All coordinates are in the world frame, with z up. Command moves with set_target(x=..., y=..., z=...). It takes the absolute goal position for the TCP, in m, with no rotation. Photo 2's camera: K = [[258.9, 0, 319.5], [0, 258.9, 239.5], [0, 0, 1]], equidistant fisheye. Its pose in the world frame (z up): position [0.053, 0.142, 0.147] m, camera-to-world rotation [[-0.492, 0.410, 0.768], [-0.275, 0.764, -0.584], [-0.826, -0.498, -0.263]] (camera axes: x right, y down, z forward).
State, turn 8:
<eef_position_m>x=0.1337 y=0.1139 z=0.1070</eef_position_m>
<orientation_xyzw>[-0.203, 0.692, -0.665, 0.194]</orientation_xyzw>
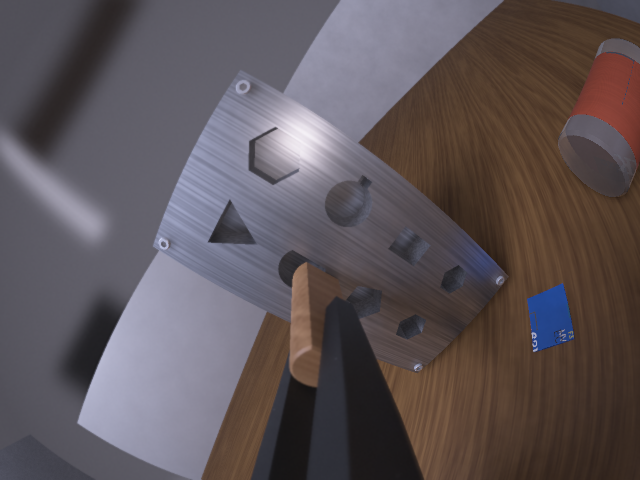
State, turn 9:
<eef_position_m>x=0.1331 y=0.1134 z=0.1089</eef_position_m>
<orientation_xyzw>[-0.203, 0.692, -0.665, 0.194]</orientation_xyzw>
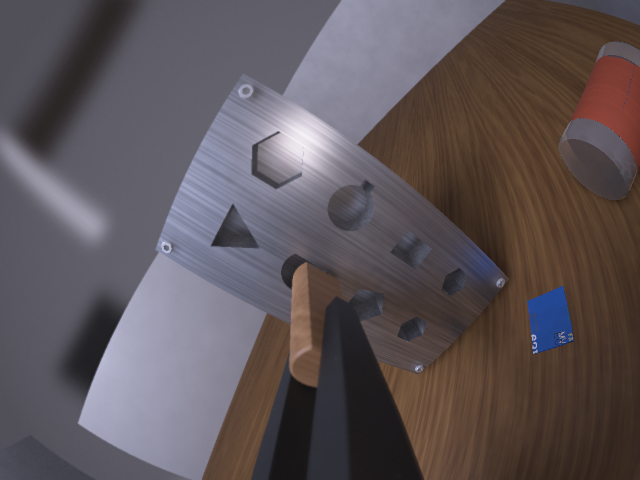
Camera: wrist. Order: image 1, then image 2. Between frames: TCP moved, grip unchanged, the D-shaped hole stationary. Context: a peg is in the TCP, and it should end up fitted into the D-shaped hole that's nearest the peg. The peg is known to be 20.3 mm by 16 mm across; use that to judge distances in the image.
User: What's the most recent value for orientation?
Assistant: [-0.203, 0.692, -0.665, 0.194]
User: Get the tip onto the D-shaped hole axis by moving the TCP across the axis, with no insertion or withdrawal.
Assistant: set_target(x=0.1329, y=0.1133, z=0.1148)
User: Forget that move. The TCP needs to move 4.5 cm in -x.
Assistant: set_target(x=0.0881, y=0.1134, z=0.1089)
